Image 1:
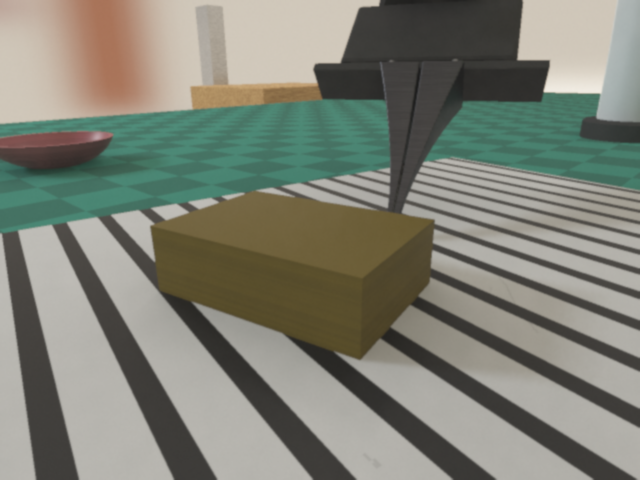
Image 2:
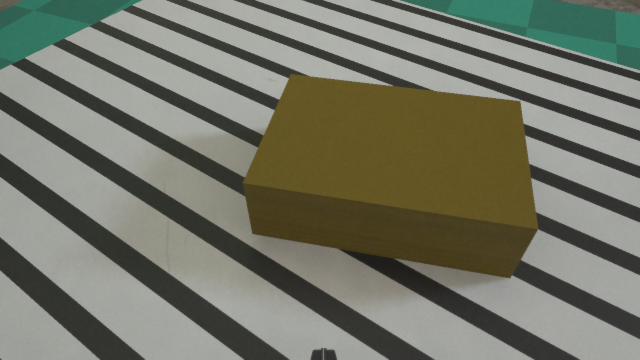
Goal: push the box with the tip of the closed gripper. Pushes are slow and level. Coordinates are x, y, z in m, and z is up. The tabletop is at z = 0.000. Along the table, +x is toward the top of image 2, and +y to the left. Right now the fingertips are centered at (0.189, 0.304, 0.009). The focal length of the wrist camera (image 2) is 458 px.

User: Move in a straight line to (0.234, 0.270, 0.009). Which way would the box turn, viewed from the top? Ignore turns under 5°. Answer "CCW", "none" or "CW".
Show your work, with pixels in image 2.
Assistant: The push goes from (323, 355) to (429, 218).
In image 2, it goes mostly up.
The center of mass is at (389, 166). Projected to the push's height, it's at (388, 173).
The push's line passes right of the center of mass.
Pushing up, right of the center of mass, turns it counterclockwise.
Answer: CCW
